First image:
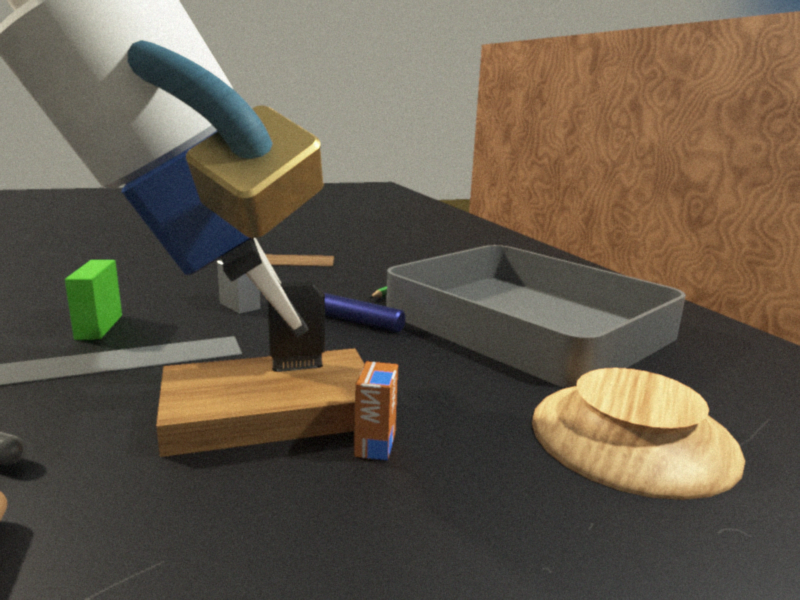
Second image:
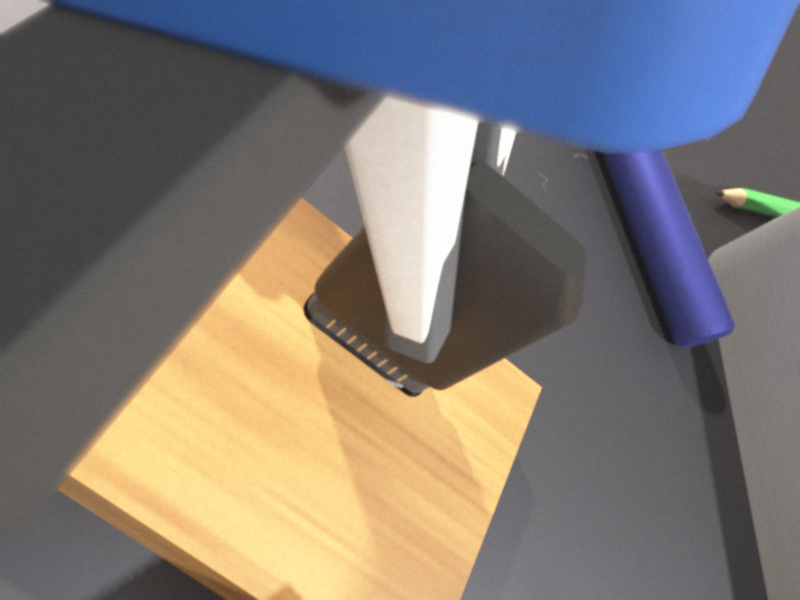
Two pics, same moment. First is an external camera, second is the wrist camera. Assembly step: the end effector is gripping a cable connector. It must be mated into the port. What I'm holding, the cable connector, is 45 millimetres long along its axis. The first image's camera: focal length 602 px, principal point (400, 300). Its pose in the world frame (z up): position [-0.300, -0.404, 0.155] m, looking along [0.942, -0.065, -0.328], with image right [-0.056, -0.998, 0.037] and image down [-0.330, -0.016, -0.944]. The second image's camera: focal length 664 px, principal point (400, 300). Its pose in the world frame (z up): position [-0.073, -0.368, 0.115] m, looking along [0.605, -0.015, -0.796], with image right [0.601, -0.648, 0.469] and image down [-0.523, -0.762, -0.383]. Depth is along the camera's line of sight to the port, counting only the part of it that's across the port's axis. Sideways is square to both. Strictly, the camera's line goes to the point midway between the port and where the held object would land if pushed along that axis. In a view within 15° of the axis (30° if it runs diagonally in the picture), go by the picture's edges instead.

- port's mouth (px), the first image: (297, 367)
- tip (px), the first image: (297, 365)
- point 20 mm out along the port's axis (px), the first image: (296, 332)
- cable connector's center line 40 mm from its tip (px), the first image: (296, 293)
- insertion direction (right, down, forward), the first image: [-0.04, 0.94, 0.33]
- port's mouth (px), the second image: (367, 344)
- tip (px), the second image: (369, 341)
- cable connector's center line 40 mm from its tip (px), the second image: (504, 238)
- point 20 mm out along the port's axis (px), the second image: (422, 301)
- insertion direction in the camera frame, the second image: [-0.47, 0.38, 0.80]
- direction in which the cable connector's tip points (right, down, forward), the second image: [-0.47, 0.38, 0.80]
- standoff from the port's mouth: 1.0 mm
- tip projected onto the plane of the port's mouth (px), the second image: (367, 343)
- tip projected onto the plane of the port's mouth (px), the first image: (297, 367)

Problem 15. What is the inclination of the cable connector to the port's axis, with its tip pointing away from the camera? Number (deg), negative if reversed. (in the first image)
0
